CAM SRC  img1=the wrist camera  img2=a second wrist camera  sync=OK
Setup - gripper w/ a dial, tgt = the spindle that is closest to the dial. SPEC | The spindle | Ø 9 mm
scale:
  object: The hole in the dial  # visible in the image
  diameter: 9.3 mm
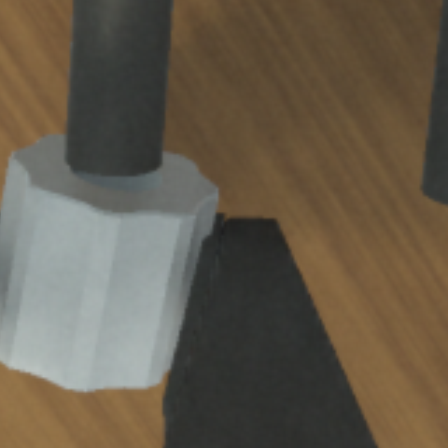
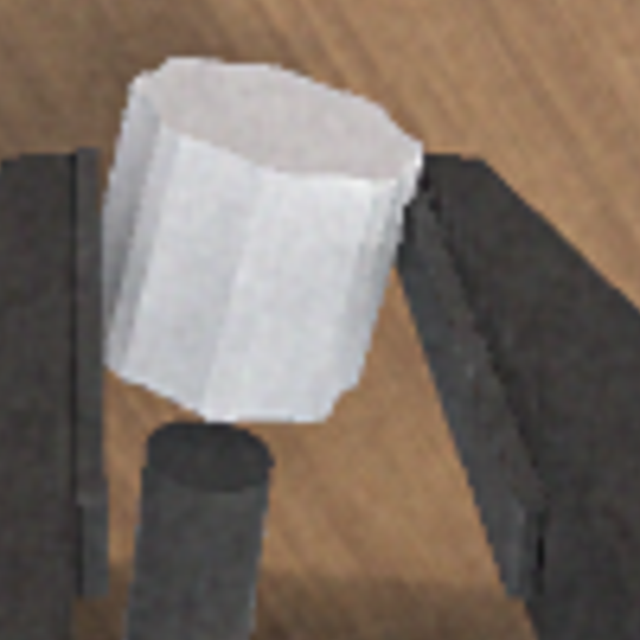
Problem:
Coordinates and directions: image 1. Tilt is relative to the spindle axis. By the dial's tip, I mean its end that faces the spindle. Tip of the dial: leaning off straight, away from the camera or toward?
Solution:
Toward

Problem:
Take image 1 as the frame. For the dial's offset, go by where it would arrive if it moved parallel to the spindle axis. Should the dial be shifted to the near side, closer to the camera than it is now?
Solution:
Yes

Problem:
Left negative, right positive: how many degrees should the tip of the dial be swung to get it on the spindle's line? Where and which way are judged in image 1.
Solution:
-7°

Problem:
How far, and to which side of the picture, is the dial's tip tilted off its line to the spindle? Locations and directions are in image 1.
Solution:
7° to the right
